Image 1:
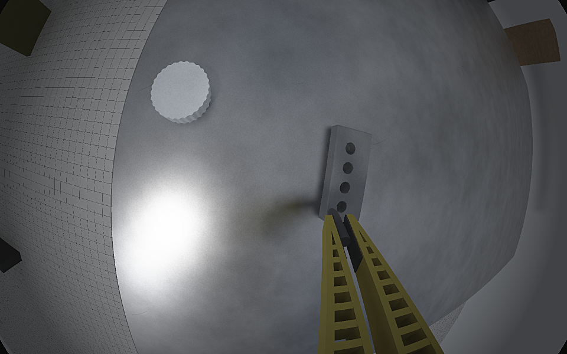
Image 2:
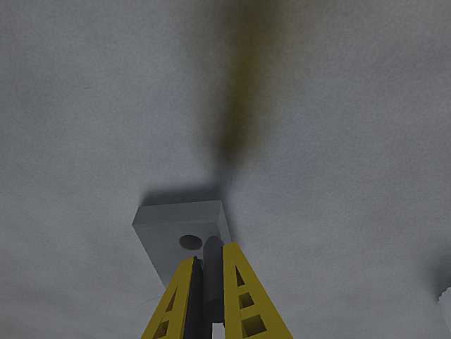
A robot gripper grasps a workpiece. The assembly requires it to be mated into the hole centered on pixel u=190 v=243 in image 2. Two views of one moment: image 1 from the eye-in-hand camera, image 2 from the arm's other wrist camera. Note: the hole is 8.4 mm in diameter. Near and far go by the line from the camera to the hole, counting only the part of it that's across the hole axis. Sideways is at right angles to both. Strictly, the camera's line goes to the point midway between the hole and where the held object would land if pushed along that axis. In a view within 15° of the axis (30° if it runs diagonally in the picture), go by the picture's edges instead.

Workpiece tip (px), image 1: (331, 210)
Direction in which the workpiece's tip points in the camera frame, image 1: [-0.02, -0.39, 0.92]
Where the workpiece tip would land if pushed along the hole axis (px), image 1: (330, 210)
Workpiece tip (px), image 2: (213, 241)
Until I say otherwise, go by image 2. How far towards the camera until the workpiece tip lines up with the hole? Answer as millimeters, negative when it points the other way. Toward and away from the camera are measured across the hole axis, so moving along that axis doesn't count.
-5.3
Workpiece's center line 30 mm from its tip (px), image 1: (343, 239)
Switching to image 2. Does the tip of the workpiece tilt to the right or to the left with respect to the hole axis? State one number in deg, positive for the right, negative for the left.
-5
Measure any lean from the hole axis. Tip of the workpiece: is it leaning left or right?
Left.
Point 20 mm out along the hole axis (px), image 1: (358, 214)
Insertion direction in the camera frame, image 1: [-0.27, -0.11, 0.96]
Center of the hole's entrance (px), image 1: (341, 207)
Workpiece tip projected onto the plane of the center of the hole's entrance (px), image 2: (214, 236)
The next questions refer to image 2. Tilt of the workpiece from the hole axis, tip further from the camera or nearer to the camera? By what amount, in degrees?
Further, 21°
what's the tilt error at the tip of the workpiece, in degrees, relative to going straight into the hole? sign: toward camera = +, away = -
-21°
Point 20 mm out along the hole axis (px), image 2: (180, 295)
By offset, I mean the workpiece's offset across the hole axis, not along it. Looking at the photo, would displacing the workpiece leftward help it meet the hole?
Yes
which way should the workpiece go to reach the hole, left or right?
left
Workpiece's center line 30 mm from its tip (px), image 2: (217, 304)
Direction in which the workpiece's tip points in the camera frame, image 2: [-0.07, -0.32, 0.95]
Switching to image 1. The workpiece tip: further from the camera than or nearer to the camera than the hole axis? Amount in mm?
Nearer, 7.7 mm
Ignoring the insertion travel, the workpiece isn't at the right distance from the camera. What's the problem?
It's too close to the camera.
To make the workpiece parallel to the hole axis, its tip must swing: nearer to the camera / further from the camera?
Nearer
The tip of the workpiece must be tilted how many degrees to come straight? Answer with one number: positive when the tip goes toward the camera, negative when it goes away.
+5°
